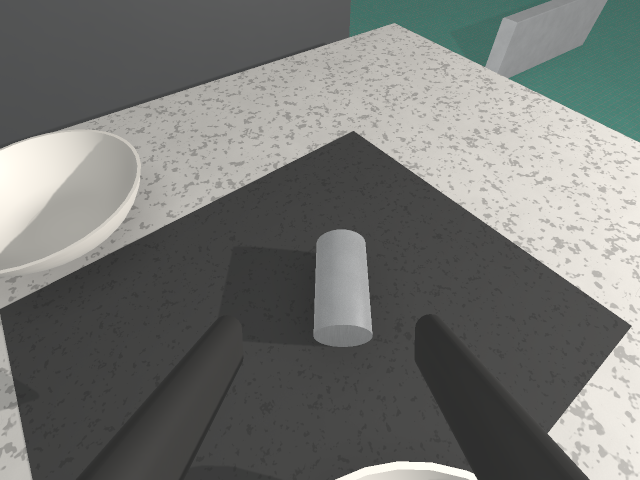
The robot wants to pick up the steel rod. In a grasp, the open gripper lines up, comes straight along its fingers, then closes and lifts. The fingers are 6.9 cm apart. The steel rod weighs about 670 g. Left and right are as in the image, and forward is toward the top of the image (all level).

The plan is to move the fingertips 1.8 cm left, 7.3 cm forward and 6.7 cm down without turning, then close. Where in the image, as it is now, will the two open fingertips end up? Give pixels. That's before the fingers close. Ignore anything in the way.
(251, 274) and (350, 273)

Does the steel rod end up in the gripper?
No
